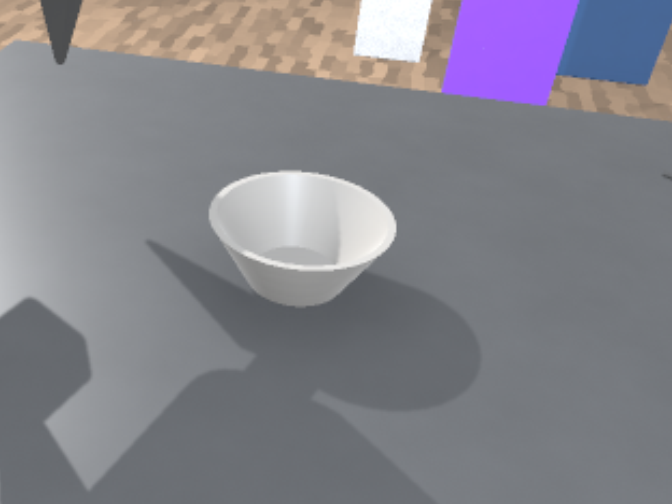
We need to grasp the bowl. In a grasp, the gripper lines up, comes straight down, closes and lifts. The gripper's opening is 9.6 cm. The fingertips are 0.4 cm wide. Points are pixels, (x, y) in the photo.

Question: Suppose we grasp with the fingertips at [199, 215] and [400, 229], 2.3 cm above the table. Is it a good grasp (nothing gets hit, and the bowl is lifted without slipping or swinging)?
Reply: Yes
